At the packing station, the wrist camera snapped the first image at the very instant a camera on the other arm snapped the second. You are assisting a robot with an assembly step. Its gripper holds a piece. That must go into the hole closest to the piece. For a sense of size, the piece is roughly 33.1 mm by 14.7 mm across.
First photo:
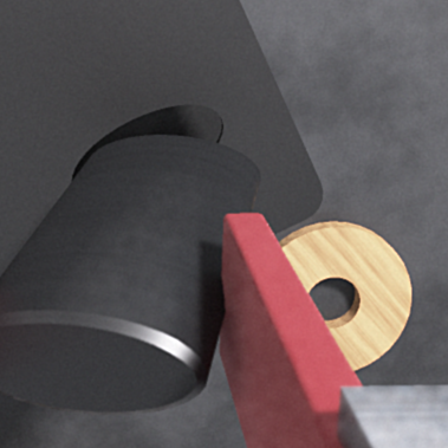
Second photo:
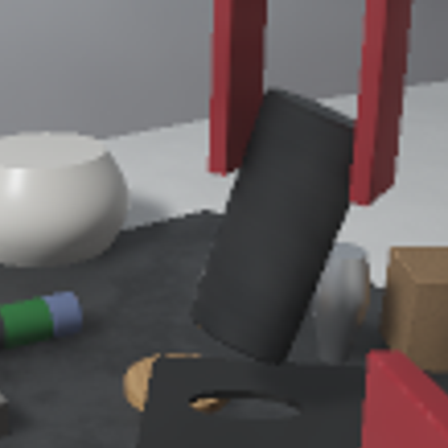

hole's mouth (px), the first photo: (147, 155)
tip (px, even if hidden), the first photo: (173, 170)
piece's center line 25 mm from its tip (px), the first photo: (148, 221)
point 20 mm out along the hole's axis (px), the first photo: (152, 178)
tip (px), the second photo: (235, 339)
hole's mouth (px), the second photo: (245, 404)
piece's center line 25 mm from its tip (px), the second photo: (264, 264)
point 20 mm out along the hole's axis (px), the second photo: (250, 346)
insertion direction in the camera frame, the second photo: [-0.01, 0.87, 0.50]
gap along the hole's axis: 22 mm
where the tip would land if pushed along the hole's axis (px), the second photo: (231, 403)
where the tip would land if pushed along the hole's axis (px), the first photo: (165, 145)
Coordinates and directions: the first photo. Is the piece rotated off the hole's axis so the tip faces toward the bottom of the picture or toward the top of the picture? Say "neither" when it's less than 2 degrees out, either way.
up
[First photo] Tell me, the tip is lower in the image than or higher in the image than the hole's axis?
higher
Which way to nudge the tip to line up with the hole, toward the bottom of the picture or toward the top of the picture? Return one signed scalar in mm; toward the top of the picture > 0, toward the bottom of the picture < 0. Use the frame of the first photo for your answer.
-2
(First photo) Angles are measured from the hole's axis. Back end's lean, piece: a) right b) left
b
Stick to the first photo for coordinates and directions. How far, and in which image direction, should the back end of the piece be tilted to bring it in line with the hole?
14° to the right
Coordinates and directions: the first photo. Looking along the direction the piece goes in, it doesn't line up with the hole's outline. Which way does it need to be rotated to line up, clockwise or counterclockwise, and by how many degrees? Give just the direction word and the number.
counterclockwise 26
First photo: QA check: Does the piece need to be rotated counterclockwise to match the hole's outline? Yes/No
Yes
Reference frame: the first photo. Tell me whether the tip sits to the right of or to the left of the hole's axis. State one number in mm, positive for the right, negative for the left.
4
